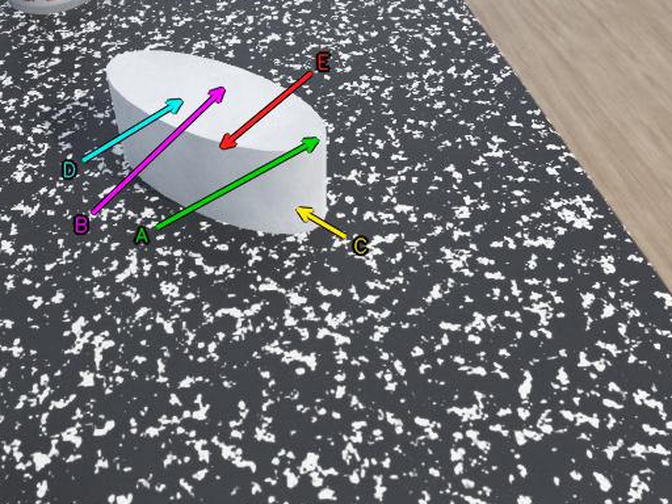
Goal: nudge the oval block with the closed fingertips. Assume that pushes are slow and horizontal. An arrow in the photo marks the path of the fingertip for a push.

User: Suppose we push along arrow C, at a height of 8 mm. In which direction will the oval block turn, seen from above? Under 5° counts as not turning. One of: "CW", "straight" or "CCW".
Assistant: straight
